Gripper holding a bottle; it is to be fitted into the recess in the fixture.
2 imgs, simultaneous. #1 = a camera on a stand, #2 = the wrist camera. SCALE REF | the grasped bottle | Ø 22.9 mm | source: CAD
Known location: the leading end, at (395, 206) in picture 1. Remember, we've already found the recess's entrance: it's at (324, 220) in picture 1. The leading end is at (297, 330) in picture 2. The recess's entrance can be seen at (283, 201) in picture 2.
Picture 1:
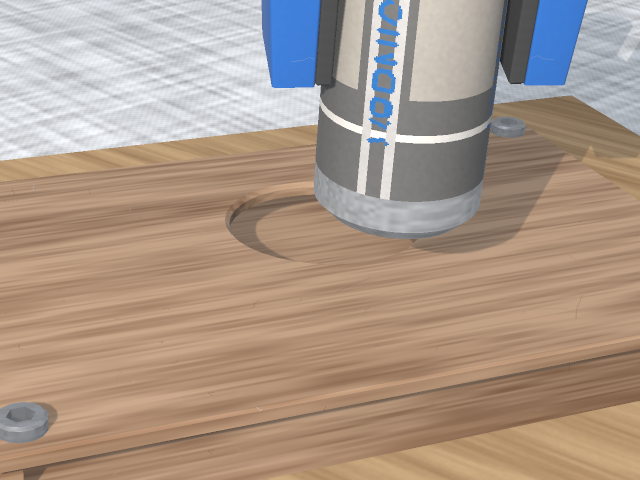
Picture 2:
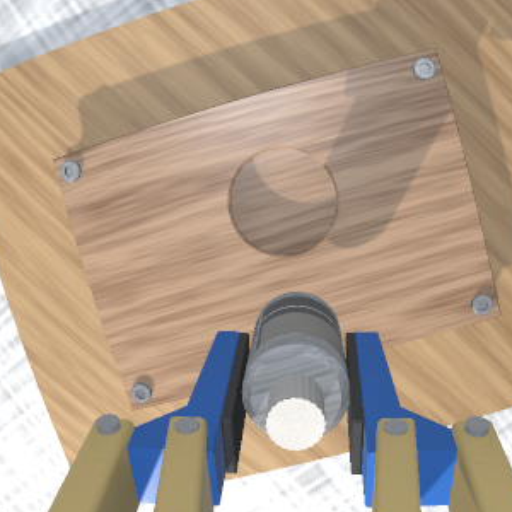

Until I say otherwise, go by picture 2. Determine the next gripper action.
Tilt the bottle's rear end 4° up in the image, pivoting on its leading end. Move the bottle 4.5 mm left and 33.8 mm up in the image. Then slide it straight in.

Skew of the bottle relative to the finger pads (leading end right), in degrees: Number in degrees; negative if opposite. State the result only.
-1
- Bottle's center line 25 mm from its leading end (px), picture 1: (413, 35)
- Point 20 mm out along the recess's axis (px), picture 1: (329, 104)
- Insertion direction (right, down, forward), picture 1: [-0.04, 0.91, 0.42]
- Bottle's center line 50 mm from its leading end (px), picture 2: (295, 411)
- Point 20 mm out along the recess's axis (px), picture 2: (278, 206)
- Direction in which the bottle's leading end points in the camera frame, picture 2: [-0.02, -0.25, 0.97]
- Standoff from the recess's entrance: 17.3 mm
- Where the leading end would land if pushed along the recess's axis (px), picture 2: (299, 315)
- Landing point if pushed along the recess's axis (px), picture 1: (388, 316)
